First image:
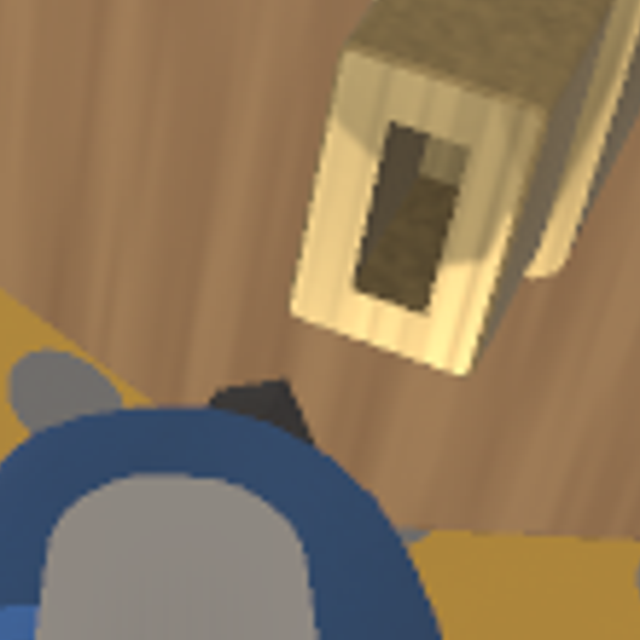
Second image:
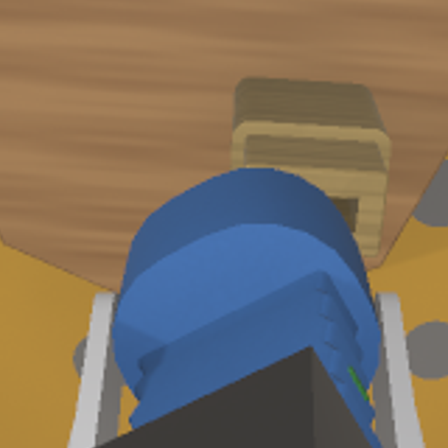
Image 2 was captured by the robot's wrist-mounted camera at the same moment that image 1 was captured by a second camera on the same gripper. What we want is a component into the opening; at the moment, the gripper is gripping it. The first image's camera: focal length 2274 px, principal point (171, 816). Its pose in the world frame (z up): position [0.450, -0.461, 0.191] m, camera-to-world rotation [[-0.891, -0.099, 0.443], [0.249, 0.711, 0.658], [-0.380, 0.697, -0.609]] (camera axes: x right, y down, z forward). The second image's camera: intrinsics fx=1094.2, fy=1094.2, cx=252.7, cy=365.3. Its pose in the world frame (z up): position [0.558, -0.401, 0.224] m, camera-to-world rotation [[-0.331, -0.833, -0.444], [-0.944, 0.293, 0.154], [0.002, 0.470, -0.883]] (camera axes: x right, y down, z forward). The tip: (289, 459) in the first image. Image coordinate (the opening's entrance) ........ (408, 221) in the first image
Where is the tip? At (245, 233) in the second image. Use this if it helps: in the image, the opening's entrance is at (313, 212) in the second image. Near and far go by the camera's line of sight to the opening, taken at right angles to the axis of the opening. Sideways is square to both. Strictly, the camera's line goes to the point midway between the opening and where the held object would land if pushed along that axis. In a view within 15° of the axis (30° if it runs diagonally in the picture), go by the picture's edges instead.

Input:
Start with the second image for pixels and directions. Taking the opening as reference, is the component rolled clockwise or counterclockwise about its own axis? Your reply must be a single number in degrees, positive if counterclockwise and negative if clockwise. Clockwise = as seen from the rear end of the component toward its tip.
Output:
32

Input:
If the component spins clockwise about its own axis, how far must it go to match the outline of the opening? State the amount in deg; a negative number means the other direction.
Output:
32

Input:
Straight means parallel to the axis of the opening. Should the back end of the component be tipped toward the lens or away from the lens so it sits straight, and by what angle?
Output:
Toward the lens, 2°

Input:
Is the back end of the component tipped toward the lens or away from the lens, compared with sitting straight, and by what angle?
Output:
Away from the lens, 2°

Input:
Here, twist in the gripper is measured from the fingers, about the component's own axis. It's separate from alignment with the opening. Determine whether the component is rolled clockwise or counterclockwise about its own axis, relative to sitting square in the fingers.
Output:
counterclockwise

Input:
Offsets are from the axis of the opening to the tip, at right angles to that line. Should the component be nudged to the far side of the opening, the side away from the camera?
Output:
Yes

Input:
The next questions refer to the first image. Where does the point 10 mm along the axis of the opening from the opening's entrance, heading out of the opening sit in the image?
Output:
(354, 310)

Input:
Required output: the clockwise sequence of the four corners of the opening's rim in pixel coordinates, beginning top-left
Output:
(388, 120), (470, 148), (426, 316), (349, 289)

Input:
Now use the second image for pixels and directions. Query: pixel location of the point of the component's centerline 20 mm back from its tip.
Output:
(246, 300)

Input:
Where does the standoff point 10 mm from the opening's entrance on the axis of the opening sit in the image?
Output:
(317, 237)

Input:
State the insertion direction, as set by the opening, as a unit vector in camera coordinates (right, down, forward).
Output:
[0.00, -0.47, 0.88]

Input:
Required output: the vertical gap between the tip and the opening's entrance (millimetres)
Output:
13.4

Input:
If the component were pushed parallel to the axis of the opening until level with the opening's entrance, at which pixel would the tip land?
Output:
(245, 200)

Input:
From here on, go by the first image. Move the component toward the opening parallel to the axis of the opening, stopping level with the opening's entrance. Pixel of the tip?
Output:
(360, 338)
